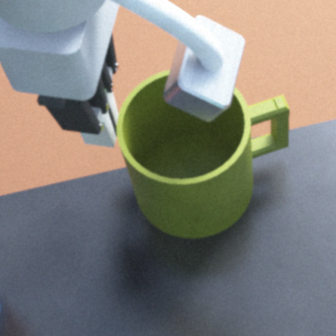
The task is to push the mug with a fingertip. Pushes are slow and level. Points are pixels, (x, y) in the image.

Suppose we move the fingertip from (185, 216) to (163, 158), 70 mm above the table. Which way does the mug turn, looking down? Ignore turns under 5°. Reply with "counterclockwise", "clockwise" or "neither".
clockwise
